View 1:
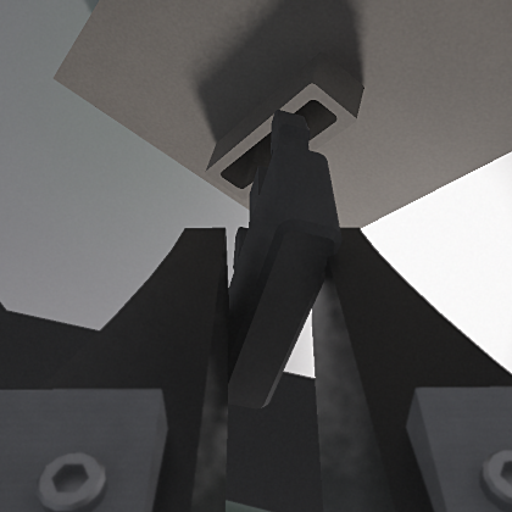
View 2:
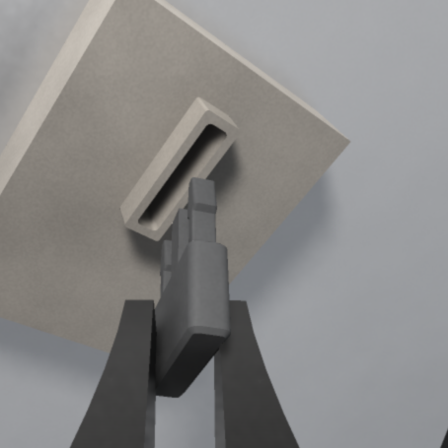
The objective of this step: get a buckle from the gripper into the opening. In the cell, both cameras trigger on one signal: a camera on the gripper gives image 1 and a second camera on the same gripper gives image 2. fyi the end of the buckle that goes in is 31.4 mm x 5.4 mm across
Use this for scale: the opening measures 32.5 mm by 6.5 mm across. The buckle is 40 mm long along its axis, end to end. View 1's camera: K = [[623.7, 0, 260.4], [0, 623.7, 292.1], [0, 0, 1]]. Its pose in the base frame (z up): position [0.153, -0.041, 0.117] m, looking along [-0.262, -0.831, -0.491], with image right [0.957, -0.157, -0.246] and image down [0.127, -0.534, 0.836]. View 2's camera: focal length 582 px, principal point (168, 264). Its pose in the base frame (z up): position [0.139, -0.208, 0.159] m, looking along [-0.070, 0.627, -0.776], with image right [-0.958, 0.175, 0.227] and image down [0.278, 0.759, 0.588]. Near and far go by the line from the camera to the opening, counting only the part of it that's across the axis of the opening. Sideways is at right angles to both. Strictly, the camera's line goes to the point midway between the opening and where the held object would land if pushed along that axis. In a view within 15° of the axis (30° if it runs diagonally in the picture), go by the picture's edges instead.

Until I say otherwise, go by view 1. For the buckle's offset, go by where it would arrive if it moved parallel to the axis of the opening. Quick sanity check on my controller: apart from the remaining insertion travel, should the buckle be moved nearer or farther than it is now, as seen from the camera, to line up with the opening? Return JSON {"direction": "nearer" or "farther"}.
{"direction": "farther"}
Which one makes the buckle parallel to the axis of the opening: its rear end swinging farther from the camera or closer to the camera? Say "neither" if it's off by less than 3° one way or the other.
Farther
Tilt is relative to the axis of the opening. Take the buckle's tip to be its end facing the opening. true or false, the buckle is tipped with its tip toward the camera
false
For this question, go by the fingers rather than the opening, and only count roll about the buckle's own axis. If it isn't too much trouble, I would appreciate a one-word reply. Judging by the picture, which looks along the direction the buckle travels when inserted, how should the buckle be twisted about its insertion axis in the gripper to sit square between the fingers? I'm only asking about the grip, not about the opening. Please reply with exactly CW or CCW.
CCW
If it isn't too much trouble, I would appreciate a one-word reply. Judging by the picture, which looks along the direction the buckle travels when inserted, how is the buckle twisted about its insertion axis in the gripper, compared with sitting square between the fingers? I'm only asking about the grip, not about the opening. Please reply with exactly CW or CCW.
CW
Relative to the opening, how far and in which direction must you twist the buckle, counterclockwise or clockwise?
Twist it 23.0° clockwise.
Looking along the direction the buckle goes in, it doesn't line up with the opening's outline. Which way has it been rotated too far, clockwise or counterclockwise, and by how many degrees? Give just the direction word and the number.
counterclockwise 23.0
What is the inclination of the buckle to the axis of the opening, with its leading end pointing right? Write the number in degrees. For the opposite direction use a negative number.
-9.8
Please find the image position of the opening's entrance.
(273, 149)
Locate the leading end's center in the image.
(267, 182)
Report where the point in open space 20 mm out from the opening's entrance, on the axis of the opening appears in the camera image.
(248, 227)
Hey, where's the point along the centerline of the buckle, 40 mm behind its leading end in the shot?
(272, 330)
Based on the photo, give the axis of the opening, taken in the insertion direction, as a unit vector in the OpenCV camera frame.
[0.25, -0.84, 0.49]
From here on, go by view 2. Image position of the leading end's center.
(186, 216)
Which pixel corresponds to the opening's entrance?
(181, 179)
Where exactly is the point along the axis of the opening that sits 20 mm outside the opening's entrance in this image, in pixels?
(202, 221)
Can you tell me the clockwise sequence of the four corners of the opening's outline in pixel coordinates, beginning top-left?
(209, 121), (228, 134), (155, 232), (136, 222)
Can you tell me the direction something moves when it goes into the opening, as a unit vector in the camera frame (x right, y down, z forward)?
[-0.23, -0.59, 0.78]
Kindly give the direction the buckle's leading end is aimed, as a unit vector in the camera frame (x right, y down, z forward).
[0.02, -0.84, 0.55]
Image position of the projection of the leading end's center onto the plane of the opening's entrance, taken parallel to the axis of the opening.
(175, 192)
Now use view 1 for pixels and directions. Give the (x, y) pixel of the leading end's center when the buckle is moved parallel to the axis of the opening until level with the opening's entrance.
(282, 137)
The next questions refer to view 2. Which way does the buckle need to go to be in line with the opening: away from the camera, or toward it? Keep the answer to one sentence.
It needs to go toward the camera.
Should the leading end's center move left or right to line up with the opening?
Right
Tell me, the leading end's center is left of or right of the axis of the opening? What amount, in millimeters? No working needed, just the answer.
Left, 3 mm
